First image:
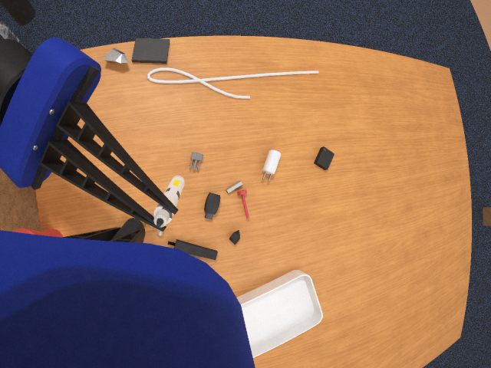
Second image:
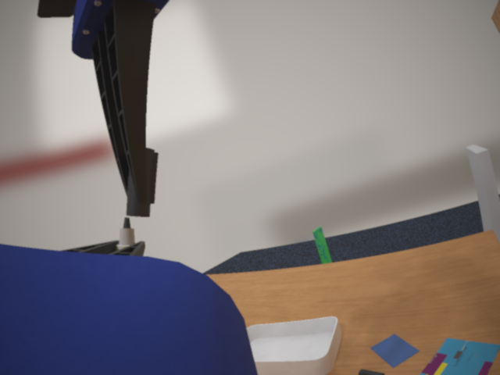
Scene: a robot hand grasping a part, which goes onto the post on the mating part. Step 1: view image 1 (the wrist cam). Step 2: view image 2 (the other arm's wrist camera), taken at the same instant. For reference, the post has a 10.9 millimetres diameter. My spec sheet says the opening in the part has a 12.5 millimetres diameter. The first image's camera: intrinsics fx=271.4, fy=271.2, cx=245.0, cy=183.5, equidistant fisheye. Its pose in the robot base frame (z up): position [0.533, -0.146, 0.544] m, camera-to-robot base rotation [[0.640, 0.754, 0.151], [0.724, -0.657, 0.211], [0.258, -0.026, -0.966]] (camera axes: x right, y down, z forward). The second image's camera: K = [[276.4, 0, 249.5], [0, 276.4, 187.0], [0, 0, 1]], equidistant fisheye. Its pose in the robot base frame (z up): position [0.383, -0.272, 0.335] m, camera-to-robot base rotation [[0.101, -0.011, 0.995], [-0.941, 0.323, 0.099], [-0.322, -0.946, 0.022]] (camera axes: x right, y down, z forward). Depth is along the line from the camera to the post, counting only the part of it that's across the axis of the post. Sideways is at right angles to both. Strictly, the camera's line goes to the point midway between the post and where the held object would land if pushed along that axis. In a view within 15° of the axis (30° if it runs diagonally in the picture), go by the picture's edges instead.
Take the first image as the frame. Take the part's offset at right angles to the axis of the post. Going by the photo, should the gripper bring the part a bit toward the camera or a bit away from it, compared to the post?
A bit toward the camera, 10.6 mm.

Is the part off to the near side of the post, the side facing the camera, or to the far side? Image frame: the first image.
far

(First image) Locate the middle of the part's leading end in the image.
(134, 227)

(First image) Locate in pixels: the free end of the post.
(158, 225)

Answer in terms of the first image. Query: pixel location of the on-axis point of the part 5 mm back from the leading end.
(132, 229)

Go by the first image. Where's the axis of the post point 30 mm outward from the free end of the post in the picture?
(150, 245)

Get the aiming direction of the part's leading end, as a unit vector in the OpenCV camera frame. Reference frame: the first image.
[-0.05, -0.29, 0.96]

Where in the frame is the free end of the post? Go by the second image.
(127, 217)

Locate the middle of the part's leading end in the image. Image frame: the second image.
(138, 216)

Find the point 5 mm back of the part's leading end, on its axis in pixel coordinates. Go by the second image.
(138, 208)

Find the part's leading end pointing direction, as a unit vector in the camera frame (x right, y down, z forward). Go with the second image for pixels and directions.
[-0.05, 1.00, -0.09]

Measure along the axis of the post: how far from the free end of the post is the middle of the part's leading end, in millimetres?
0.6 mm

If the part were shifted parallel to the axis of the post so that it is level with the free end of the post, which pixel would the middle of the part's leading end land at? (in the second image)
(138, 217)

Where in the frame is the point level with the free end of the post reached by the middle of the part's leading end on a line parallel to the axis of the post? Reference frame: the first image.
(134, 226)
